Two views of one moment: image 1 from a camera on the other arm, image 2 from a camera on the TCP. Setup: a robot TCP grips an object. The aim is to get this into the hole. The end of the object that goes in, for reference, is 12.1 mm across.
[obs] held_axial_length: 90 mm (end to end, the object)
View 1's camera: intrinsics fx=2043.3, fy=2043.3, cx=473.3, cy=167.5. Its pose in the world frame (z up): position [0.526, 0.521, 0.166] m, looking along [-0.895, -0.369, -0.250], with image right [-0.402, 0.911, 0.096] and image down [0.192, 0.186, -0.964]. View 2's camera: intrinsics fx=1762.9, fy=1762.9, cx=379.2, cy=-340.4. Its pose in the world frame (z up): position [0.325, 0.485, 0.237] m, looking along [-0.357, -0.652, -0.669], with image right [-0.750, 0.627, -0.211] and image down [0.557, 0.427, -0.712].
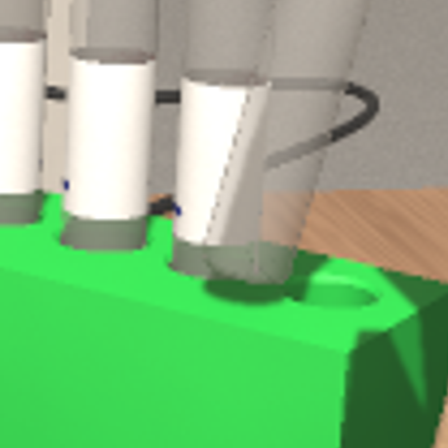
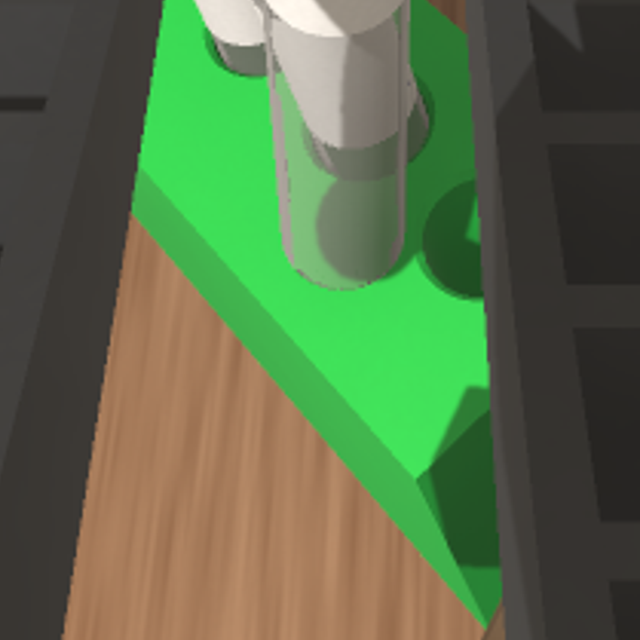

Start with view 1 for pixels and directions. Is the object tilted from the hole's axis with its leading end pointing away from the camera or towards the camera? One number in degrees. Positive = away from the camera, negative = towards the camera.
-3

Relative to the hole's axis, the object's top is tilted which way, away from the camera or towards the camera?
away

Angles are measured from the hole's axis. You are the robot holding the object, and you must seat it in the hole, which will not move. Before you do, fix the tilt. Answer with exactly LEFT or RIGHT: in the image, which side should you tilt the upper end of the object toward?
LEFT

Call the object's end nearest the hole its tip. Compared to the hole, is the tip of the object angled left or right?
Left.

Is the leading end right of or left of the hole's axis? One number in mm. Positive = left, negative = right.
12

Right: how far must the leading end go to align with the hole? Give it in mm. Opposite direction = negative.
12

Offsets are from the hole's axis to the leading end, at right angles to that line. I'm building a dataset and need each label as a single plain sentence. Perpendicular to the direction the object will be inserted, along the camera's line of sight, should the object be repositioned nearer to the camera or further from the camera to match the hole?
It should be repositioned further from the camera.

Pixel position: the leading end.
(243, 269)

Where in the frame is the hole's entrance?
(330, 290)

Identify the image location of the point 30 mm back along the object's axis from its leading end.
(306, 56)

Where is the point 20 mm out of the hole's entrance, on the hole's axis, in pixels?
(342, 149)

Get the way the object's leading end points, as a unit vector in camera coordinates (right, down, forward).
[-0.30, 0.94, 0.18]

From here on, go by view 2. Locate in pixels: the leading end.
(343, 235)

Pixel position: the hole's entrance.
(484, 231)

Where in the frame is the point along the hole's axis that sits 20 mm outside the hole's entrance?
(447, 122)

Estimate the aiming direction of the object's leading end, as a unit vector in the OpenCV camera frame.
[0.00, 0.71, 0.71]

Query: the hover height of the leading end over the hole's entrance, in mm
4 mm

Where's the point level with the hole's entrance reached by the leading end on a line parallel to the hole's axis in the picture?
(352, 255)

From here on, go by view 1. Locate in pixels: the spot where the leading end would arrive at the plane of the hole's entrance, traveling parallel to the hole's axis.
(241, 298)
